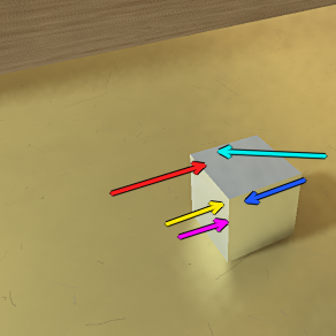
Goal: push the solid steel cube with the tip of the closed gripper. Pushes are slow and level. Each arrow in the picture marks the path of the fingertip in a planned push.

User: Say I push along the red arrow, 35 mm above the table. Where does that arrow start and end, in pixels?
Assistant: From [112, 193] to [203, 165]

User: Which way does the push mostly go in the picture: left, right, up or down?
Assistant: right

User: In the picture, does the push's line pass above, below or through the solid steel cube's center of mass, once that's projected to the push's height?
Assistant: Above it

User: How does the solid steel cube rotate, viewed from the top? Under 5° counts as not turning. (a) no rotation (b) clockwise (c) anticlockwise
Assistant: b
